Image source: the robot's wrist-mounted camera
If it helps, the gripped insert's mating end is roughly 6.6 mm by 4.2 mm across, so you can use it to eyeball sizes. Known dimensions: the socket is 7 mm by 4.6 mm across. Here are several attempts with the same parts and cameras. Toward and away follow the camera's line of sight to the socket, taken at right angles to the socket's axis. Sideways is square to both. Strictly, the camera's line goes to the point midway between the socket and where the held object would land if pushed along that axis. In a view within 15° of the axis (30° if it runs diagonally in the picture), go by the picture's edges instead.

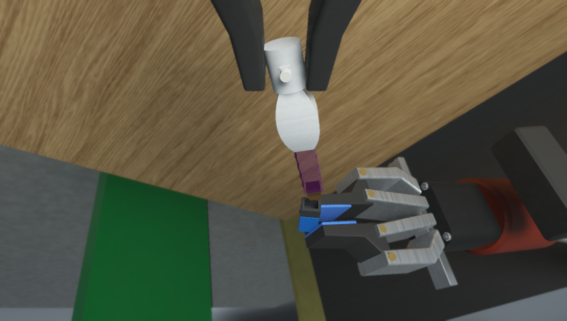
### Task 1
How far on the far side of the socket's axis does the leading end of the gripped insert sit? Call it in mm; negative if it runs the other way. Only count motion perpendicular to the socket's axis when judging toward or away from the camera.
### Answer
2.2
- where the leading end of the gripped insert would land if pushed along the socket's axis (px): (314, 200)
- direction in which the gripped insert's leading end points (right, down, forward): [0.21, 0.72, 0.66]

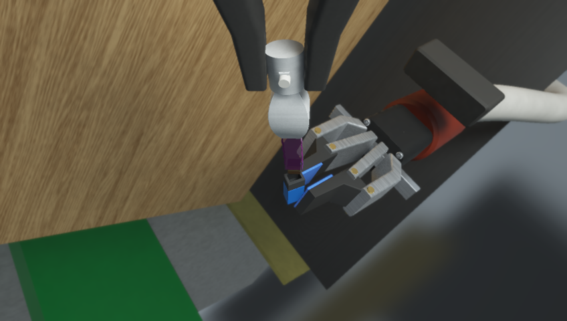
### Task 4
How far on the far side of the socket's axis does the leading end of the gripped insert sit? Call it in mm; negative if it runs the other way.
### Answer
1.5
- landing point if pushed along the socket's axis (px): (294, 174)
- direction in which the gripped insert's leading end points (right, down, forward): [0.07, 0.53, 0.84]

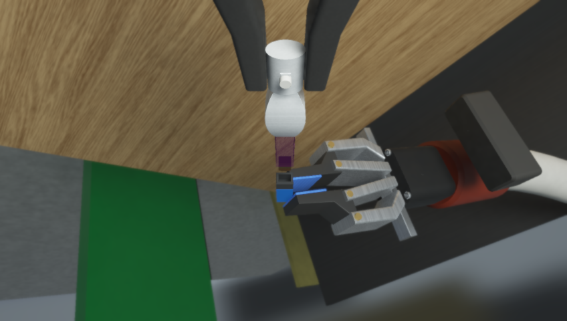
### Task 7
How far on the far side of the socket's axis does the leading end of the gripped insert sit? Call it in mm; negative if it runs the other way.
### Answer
0.0
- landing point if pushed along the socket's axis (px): (284, 177)
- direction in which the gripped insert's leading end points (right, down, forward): [0.00, 0.51, 0.86]

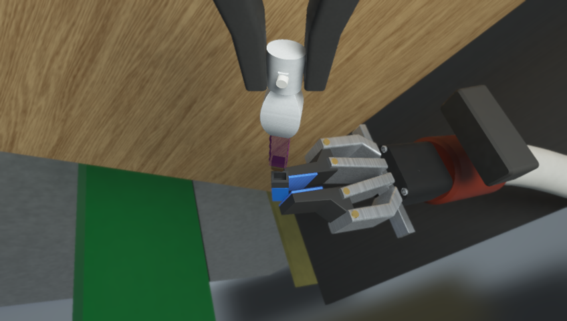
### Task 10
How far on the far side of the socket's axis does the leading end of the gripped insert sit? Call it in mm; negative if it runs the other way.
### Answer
0.5
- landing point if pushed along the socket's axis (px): (277, 175)
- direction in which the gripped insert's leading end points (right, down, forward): [-0.05, 0.51, 0.86]

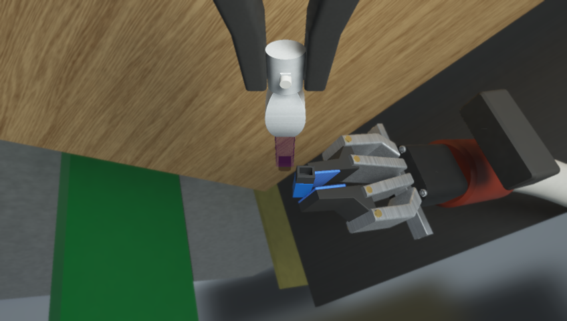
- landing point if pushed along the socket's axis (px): (284, 169)
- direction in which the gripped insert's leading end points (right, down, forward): [0.00, 0.51, 0.86]

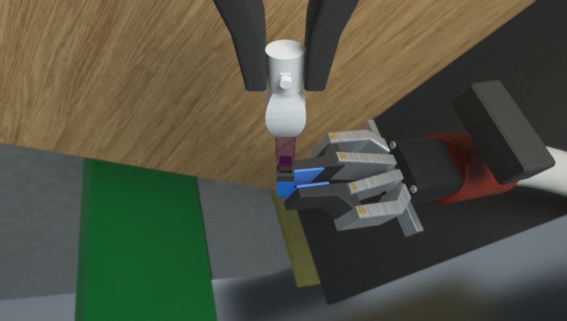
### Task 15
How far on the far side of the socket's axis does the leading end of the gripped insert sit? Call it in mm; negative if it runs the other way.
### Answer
0.0
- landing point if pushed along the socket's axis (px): (285, 169)
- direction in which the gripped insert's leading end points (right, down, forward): [0.01, 0.50, 0.86]

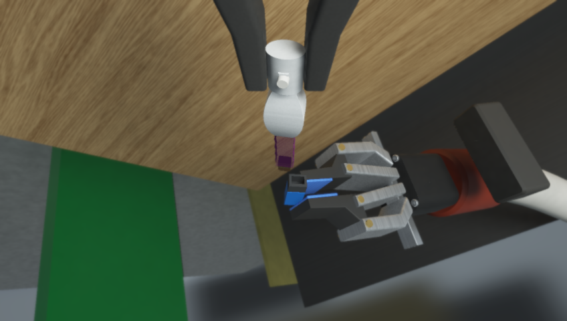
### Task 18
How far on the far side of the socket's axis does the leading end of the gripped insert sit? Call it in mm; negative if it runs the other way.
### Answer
4.0
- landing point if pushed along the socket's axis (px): (284, 170)
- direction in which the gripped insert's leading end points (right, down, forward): [0.00, 0.51, 0.86]

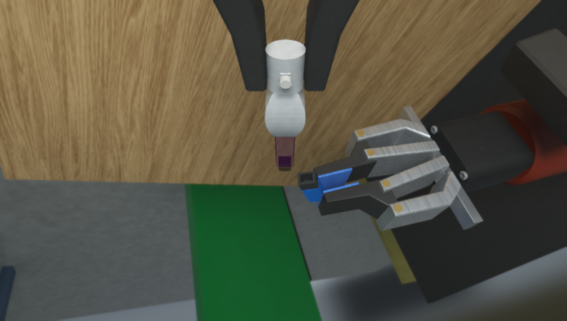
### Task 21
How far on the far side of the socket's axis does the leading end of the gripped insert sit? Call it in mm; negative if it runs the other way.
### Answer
7.6
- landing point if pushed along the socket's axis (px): (288, 174)
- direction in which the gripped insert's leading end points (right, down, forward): [0.00, 0.51, 0.86]
